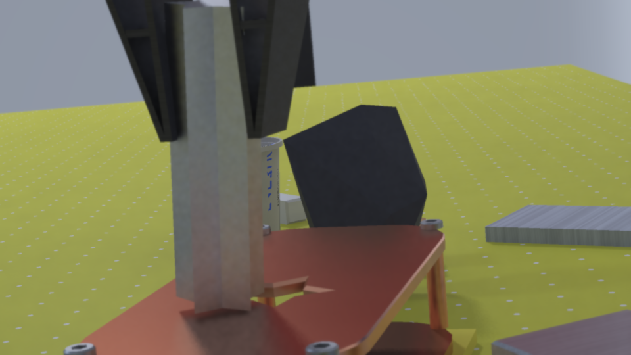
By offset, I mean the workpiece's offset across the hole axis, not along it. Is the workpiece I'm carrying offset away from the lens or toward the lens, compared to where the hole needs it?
It's offset toward the lens.

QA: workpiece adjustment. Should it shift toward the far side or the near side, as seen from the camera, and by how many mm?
Far side, 8.7 mm

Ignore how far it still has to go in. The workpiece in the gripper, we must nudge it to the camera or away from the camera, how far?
Away from the camera, 8.7 mm.

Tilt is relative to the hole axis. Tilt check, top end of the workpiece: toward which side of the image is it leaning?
Right

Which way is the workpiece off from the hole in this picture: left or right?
left

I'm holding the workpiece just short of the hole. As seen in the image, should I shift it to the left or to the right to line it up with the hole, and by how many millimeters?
To the right, 11.5 mm

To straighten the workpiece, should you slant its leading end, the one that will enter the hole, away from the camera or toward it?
toward
